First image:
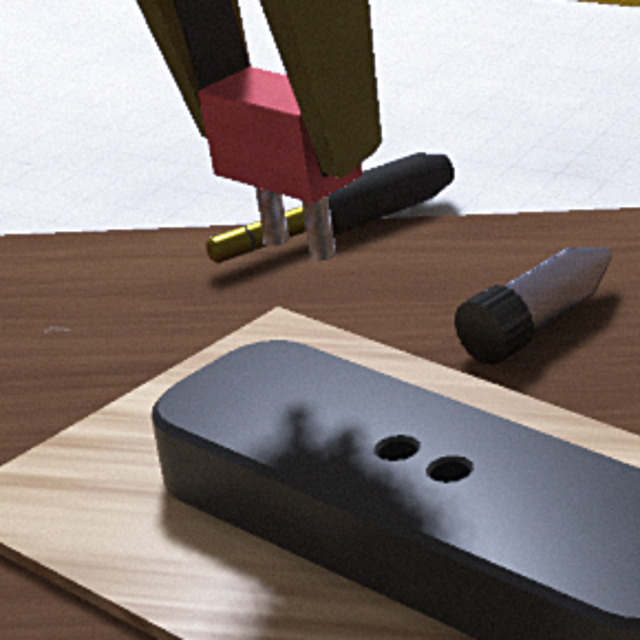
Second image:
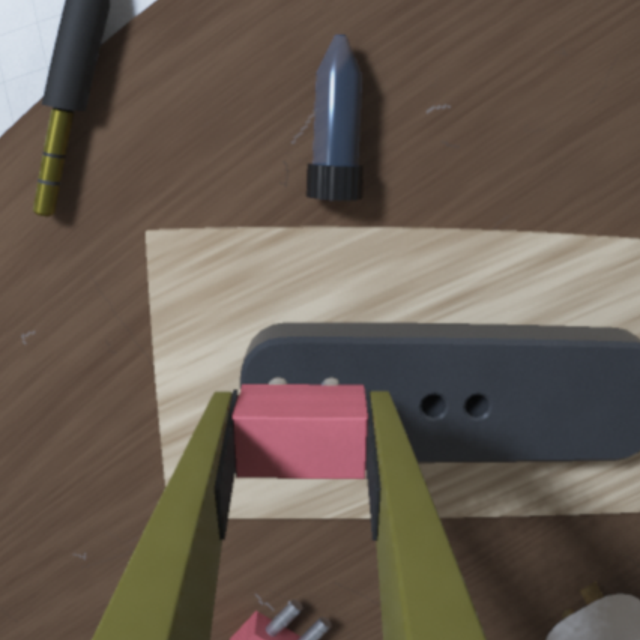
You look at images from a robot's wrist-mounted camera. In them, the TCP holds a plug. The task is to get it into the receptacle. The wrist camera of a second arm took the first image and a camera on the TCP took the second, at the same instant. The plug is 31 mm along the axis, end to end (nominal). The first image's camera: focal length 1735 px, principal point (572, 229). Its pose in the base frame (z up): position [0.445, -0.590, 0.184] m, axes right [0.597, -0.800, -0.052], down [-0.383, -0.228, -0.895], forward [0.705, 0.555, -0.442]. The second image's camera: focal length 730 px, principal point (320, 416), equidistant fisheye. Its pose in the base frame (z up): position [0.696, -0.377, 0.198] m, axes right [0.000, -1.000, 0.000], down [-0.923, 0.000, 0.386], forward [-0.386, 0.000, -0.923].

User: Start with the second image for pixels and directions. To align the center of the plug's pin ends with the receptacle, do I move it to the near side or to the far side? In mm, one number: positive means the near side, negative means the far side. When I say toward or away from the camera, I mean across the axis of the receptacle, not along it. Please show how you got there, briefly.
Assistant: The second image: tip at (304, 387), receptacle at (455, 406)
The first image: tip at (299, 247), receptacle at (423, 458)
Let g be the gap along the axis, d the offset away from the second image's camera, and s the offset to the right in the second image
s ≈ -35.1 mm
In the second image it looks -18.2 mm out along the axis: 0.41 g + 0.89 d + 0.2 s = -18.2
In the first image it looks 40.9 mm out along the axis: 0.84 g - 0.47 d - 0.28 s = 40.9
Solving: g = 23.8 mm, d = -23.5 mm
=> -23.5
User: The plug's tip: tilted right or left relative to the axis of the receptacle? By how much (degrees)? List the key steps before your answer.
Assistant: Tip at (304, 387)
30 mm back along its center line: (300, 446)
If it were straight, that would be at (301, 442)
The difference has a component of 2.4 px left
At about 5.23 px/mm, that's 2.4 / 5.23 = 0.5 mm
Its rear end leans asin(0.5 / 30) = 1° that way, so its tip points right
=> Right, 1 deg
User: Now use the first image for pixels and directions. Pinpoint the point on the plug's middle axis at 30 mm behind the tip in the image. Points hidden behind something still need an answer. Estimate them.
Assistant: (274, 96)
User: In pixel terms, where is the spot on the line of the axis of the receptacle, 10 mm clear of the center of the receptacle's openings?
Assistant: (417, 408)
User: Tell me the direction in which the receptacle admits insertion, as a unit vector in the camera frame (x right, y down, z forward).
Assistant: [0.05, 0.90, 0.44]
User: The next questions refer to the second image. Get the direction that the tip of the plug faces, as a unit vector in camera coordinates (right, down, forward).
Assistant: [0.01, -0.41, 0.91]
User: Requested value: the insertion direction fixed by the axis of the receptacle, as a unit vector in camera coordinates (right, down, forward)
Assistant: [0.00, -0.39, 0.92]
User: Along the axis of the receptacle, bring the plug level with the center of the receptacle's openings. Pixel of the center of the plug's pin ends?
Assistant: (306, 355)
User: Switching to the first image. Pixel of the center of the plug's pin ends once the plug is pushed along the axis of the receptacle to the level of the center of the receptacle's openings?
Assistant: (314, 359)
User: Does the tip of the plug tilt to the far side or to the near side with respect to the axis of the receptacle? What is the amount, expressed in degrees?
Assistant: Far side, 1 deg
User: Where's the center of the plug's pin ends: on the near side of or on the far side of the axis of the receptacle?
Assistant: Far side
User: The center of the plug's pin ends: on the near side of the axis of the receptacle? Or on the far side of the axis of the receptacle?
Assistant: Far side
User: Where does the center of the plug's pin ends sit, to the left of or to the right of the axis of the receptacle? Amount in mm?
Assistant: Left, 17.0 mm
